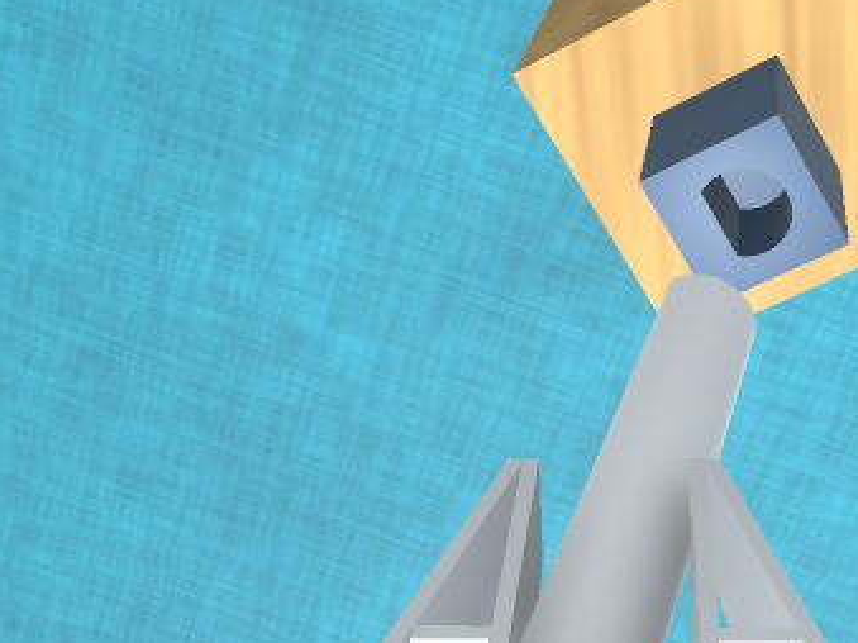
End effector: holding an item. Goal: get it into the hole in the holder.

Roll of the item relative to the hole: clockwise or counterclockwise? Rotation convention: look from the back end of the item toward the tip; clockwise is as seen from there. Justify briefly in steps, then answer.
Across its tip, its midline runs from (660, 316) to (744, 326)
Matched to the hole, that would run from (665, 334) to (739, 308)
So it's rolled about 29° clockwise
Final answer: clockwise
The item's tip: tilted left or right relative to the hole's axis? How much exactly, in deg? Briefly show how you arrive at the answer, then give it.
Tip at (702, 321)
50 mm back along its center line: (595, 617)
If it were straight, that would be at (675, 597)
The difference has a component of 79.9 px left
At about 11.3 px/mm, that's 79.9 / 11.3 = 7.1 mm
Its back end leans asin(7.1 / 50) = 8° that way, so its tip points right
Final answer: right, 8°
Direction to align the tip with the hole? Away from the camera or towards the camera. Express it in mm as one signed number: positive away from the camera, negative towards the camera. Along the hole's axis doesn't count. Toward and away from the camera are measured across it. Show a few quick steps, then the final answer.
Tip at (702, 321), hole at (744, 213)
Gap along the axis ≈ 27.7 mm
Pushed straight in, it lands at (711, 225)
Its miss has a component of 14.4 px away from the camera
Scale that way ≈ 6.54 px/mm
Offset = 14.4 / 6.54 = 2.2 mm
Final answer: -2.2
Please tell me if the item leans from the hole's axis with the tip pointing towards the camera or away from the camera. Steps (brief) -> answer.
Tip at (702, 321)
50 mm back along its center line: (595, 617)
If it were straight, that would be at (675, 597)
The difference has a component of 32.5 px away from the camera
At about 9.07 px/mm, that's 32.5 / 9.07 = 3.6 mm
Its back end leans asin(3.6 / 50) = 4° that way, so its tip points towards the camera
Final answer: towards
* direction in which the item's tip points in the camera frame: [0.25, -0.42, 0.87]
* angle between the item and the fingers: 14°
